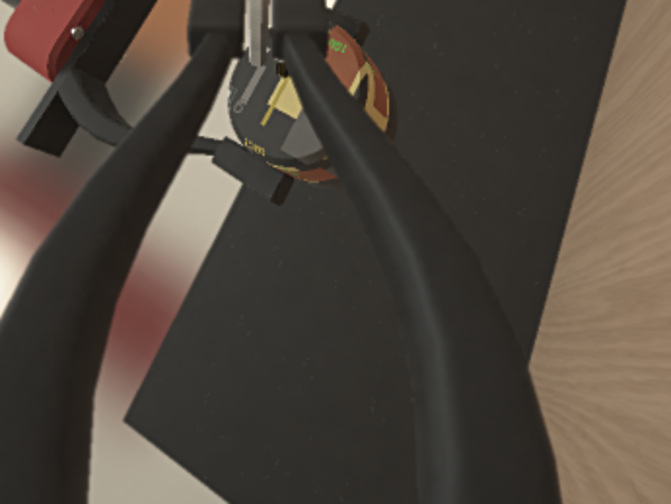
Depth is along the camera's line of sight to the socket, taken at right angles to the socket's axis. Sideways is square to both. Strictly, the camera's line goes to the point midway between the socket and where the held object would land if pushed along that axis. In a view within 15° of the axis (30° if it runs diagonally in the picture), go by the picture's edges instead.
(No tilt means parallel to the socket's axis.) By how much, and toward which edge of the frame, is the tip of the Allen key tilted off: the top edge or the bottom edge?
15° toward the bottom edge
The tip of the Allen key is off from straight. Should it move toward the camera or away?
toward
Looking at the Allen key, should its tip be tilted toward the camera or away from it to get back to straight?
toward
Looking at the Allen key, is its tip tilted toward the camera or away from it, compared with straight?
away
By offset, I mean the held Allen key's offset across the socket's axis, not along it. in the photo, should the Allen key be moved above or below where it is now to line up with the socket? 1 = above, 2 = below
1
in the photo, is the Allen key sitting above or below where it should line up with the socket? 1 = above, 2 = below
2
